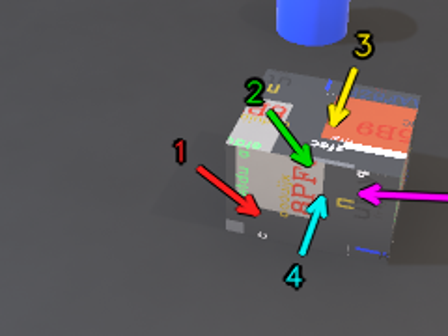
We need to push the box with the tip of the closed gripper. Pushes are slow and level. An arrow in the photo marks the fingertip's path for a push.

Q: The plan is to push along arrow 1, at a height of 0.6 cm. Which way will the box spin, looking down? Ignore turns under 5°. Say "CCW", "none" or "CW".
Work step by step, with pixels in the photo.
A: The push goes from [199, 169] to [255, 212].
In the photo, it goes mostly right.
The center of mass is at [324, 161]. Projected to the push's height, it's at [321, 194].
The push's line passes below the center of mass.
Pushing right, below the center of mass, turns it counterclockwise.
Answer: CCW
